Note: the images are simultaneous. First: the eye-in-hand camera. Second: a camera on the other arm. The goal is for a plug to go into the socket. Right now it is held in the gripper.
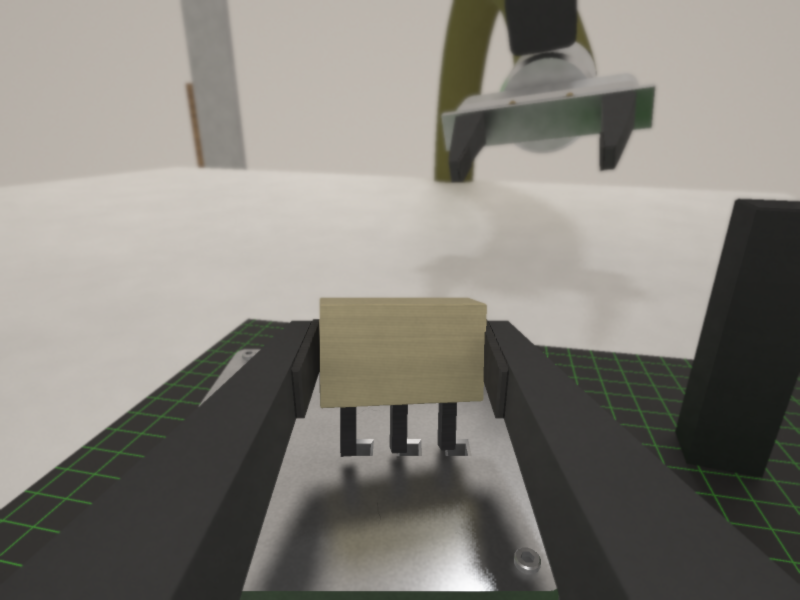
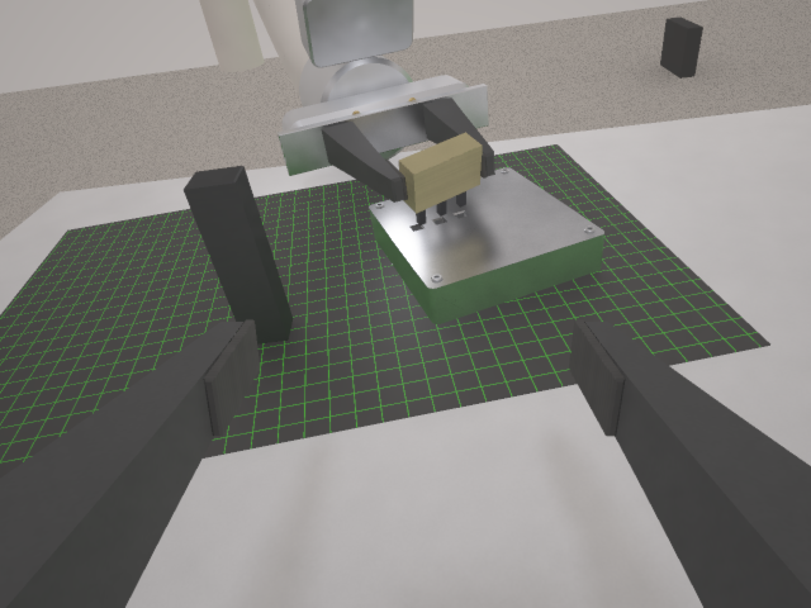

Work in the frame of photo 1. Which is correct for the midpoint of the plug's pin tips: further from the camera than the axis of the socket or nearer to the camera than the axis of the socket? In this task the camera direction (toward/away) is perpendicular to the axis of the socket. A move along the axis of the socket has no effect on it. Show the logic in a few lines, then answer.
Photo 1: leading end at (398, 449), socket at (409, 447)
Photo 2: leading end at (441, 213), socket at (439, 220)
Let g be the gap along the axis, d the offset away from photo 1's camera, and s the offset to the right in photo 1
s ≈ -2.7 mm
In photo 1 it looks -0.6 mm out along the axis: 0.78 g + 0.63 d + 0.01 s = -0.6
In photo 2 it looks 3.6 mm out along the axis: 0.88 g - 0.44 d - 0.16 s = 3.6
Solving: g = 1.9 mm, d = -3.3 mm
Answer: nearer

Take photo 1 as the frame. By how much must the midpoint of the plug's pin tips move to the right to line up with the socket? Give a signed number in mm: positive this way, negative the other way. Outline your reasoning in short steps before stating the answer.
Leading end at (398, 449), socket at (409, 447)
Gap along the axis ≈ 1.9 mm
Pushed straight in, it lands at (398, 456)
Its miss has a component of 10.9 px to the left
Scale that way ≈ 4.08 px/mm
Offset = 10.9 / 4.08 = 2.7 mm
Answer: 2.7

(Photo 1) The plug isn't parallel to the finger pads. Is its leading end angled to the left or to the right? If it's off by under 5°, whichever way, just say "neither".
neither

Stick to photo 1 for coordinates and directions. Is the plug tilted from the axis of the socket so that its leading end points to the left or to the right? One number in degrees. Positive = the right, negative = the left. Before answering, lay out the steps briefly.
Leading end at (398, 449)
30 mm back along its center line: (400, 326)
If it were straight, that would be at (397, 337)
The difference has a component of 2.2 px to the right
At about 4.45 px/mm, that's 2.2 / 4.45 = 0.5 mm
Its upper end leans asin(0.5 / 30) = 1° that way, so its leading end points to the left
Answer: -1

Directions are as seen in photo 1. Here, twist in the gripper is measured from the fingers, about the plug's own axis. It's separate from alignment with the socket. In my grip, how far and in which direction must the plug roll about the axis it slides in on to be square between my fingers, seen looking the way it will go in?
10° clockwise

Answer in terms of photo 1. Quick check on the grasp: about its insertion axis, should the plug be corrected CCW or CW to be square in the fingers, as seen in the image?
CW

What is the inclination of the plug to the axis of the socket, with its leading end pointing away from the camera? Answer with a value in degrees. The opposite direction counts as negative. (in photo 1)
-15

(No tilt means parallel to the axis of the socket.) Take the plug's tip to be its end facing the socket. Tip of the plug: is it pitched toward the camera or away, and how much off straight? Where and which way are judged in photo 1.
Toward, 15°

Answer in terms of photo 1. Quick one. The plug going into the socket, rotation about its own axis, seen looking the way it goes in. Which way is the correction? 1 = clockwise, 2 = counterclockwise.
1

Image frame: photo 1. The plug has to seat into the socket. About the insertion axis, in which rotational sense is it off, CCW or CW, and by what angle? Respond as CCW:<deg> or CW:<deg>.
CCW:10
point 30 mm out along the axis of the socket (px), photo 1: (409, 338)
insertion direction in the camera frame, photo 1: [0.00, 0.93, 0.36]
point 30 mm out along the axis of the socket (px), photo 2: (433, 163)
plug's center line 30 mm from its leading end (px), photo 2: (440, 163)
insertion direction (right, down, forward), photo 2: [0.12, 0.80, 0.58]
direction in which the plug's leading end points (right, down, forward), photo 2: [0.05, 0.64, 0.77]
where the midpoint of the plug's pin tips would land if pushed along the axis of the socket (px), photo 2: (441, 216)

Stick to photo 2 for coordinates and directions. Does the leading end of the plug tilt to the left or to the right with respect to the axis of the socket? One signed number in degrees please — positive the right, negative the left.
-4
